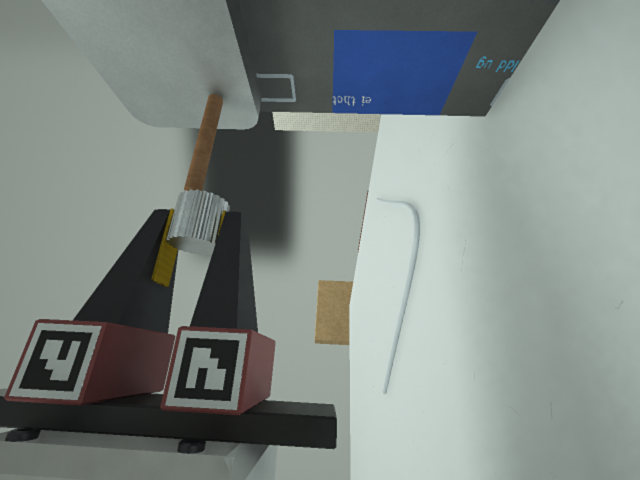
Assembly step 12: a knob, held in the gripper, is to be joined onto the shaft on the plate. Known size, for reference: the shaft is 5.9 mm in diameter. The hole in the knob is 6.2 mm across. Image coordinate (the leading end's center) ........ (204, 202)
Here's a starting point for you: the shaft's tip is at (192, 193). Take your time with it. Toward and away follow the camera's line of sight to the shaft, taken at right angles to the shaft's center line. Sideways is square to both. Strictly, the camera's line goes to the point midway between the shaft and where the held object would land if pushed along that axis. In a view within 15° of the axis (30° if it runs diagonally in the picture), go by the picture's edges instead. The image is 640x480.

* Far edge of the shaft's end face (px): (191, 195)
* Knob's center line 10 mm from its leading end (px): (198, 230)
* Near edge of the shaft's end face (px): (192, 190)
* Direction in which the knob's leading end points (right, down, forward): [0.05, -0.92, 0.38]
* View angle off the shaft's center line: 62.6 degrees
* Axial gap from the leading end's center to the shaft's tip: 5.2 mm
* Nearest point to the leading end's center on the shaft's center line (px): (189, 206)
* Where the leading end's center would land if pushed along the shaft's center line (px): (207, 189)
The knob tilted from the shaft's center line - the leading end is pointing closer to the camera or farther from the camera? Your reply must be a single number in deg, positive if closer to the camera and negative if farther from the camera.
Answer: 0.0
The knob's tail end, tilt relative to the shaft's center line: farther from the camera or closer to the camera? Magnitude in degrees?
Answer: 0.0 degrees
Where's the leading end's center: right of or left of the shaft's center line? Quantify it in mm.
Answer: 4.5 mm right
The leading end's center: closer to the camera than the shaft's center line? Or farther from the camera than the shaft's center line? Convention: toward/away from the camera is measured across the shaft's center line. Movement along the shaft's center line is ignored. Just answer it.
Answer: Closer
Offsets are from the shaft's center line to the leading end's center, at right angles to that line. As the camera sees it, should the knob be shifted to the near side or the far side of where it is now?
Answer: the far side
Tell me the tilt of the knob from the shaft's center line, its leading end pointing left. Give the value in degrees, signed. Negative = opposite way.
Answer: 0.0
